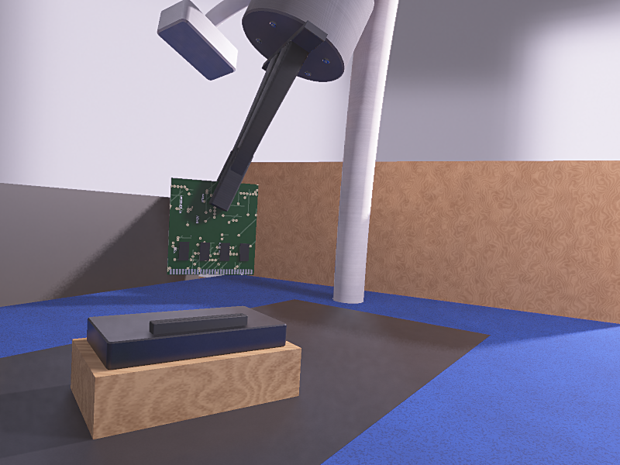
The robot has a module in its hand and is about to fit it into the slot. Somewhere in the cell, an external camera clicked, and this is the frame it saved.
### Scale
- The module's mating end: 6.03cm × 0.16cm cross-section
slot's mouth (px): (201,318)
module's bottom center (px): (211,274)
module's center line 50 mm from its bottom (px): (215,203)
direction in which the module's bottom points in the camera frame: [-0.06, 1.00, 0.04]
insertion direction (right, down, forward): [-0.06, 1.00, 0.04]
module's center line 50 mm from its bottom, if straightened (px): (215,203)
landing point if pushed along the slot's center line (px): (209,317)
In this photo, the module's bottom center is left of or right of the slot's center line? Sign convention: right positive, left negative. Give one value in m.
0.0059
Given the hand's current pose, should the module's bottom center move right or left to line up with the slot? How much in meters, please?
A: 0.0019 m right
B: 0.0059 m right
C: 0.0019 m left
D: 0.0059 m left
D
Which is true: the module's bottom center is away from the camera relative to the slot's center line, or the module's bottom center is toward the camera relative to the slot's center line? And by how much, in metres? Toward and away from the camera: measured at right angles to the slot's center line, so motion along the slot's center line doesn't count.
Hard to tell from this view: somewhere between 0.0090 m toward and 0.0050 m away. A closer look or another angle would help.
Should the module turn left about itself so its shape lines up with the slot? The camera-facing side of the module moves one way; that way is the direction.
no
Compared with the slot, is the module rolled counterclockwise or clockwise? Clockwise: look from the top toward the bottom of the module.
clockwise
